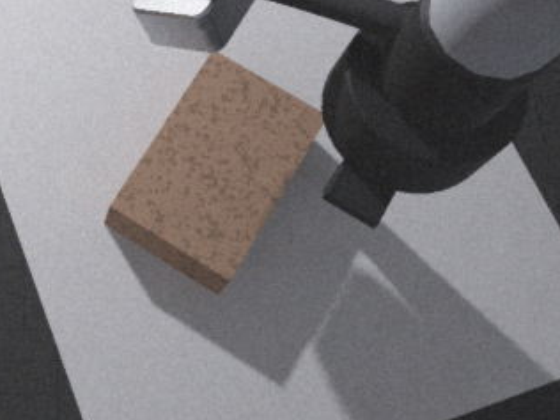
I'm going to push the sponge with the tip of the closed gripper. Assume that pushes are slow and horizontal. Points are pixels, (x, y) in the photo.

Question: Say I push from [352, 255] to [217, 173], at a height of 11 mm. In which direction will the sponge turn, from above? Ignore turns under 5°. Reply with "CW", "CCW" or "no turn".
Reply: no turn
